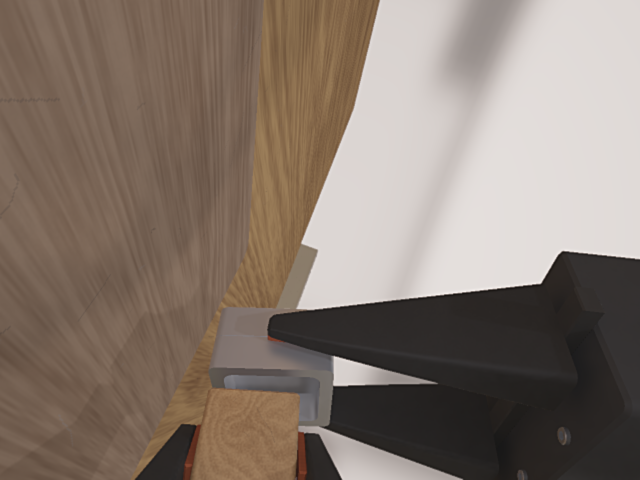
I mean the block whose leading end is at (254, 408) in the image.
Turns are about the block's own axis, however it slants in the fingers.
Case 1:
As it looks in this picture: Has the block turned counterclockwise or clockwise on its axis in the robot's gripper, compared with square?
counterclockwise
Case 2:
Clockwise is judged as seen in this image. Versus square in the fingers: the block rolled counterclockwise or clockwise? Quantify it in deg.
counterclockwise, 3 degrees
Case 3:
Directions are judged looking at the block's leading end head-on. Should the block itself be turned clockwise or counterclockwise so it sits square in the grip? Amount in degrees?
counterclockwise, 3 degrees
